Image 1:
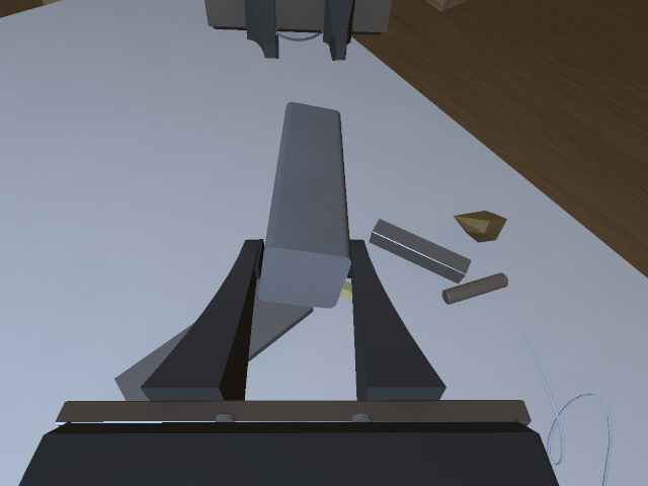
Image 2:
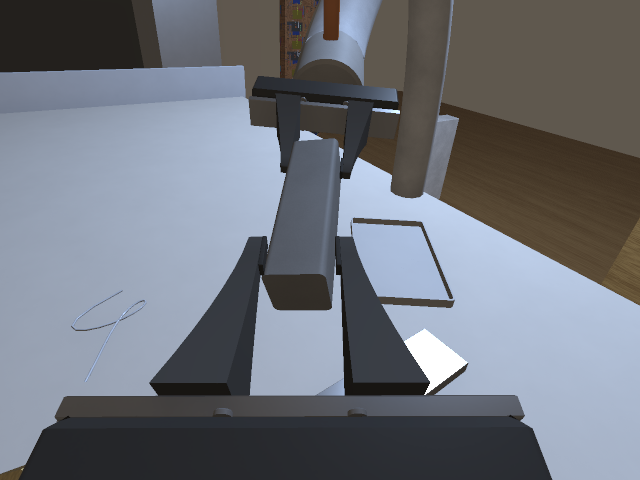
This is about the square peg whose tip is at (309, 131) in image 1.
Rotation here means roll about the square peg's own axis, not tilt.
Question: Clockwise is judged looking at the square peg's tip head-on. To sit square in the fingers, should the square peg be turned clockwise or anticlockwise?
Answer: clockwise
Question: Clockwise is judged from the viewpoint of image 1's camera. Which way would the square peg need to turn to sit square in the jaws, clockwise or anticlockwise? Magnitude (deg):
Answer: 11.1° anticlockwise
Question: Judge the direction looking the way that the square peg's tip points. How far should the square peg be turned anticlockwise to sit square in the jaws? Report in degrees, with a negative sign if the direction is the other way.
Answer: 11.1
